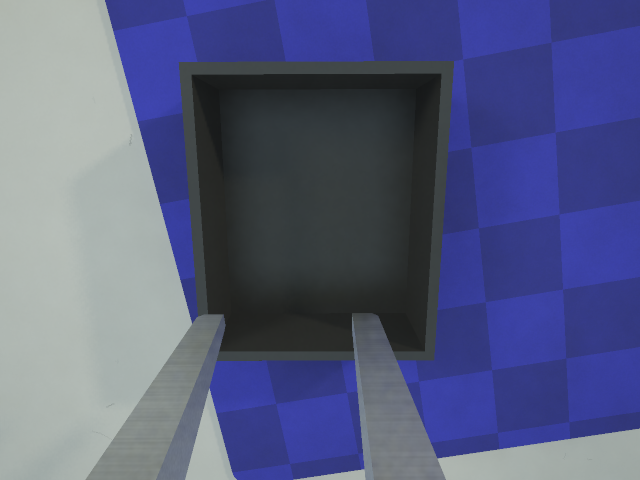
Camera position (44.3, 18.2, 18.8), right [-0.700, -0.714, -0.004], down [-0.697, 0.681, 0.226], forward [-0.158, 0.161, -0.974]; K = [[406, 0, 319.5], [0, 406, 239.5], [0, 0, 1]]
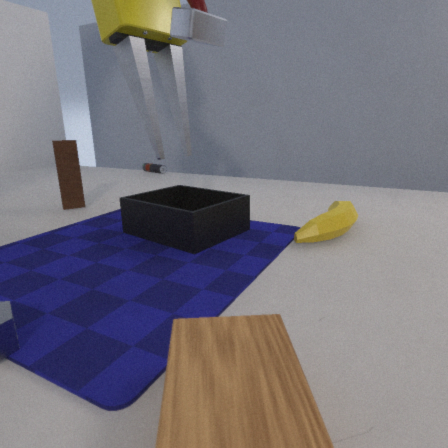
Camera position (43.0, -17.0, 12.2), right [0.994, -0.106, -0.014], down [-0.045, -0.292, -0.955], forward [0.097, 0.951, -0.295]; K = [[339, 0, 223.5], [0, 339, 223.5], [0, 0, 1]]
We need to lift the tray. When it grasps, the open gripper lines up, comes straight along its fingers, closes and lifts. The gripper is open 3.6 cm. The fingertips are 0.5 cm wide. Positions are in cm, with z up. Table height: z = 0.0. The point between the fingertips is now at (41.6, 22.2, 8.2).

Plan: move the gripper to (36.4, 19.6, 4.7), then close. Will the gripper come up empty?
Yes
